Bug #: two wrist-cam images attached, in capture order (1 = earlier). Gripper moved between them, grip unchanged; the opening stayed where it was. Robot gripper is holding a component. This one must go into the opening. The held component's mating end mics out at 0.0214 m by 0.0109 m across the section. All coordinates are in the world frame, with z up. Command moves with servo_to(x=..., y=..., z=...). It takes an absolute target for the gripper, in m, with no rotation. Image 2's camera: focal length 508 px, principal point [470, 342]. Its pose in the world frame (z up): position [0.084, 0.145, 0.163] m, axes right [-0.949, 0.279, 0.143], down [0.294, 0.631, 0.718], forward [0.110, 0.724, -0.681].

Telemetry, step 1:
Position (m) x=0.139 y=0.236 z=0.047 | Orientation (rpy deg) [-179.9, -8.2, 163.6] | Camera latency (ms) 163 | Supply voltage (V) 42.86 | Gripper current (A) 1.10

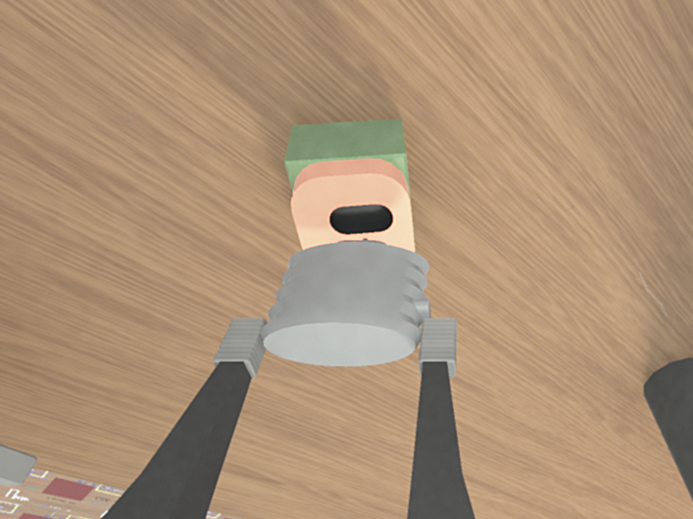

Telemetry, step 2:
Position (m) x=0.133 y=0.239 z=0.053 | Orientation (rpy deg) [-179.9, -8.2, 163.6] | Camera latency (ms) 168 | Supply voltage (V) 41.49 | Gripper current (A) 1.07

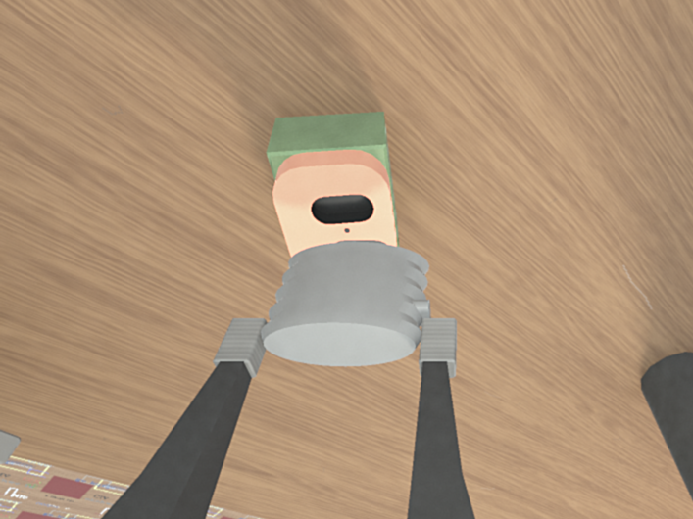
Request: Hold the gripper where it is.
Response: servo_to(x=0.133, y=0.239, z=0.053)
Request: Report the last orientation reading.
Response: [-179.9, -8.2, 163.6]
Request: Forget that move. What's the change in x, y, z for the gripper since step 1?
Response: x=-0.006 y=0.003 z=0.006
